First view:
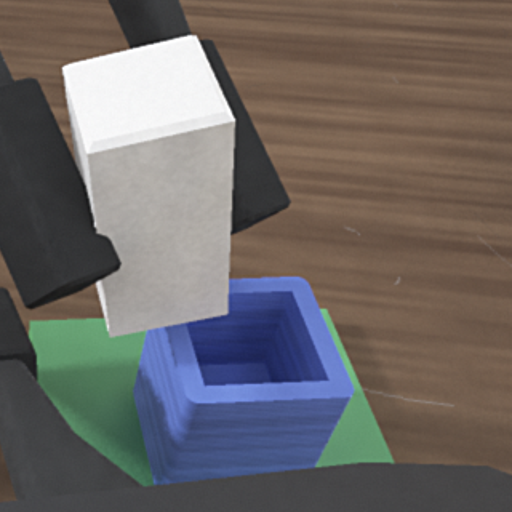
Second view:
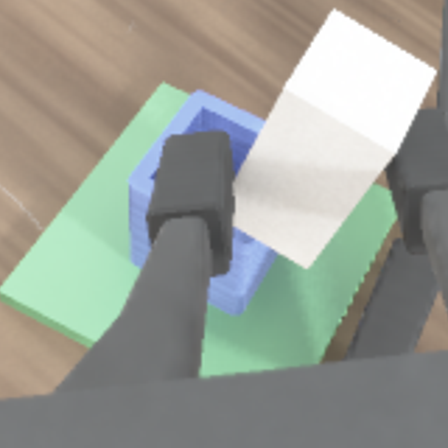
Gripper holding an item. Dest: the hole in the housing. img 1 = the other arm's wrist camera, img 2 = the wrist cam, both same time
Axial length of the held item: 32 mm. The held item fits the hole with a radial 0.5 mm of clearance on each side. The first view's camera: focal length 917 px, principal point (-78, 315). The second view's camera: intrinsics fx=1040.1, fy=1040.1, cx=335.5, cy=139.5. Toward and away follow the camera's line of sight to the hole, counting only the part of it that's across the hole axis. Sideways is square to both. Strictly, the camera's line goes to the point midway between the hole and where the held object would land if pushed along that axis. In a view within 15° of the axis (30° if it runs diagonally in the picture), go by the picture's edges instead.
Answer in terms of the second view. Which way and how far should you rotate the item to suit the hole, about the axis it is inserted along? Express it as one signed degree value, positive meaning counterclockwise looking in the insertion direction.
-2°

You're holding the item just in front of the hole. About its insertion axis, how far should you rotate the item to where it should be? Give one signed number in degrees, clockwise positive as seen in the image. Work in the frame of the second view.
+2°

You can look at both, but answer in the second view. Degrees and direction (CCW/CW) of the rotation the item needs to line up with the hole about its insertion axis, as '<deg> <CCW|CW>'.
2 CW

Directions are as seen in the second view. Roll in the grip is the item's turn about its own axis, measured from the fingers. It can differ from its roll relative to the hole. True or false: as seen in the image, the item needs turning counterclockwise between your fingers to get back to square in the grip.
True

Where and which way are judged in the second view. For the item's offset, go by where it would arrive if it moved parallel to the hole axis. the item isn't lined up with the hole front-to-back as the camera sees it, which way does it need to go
back, away from the camera

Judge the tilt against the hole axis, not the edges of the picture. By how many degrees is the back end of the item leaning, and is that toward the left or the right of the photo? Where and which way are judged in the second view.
12°, toward the right.

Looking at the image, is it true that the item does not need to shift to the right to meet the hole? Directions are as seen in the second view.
Yes

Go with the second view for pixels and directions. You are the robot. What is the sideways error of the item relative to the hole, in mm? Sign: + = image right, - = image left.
+9.4 mm

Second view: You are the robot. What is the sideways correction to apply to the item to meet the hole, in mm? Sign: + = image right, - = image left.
-9.4 mm
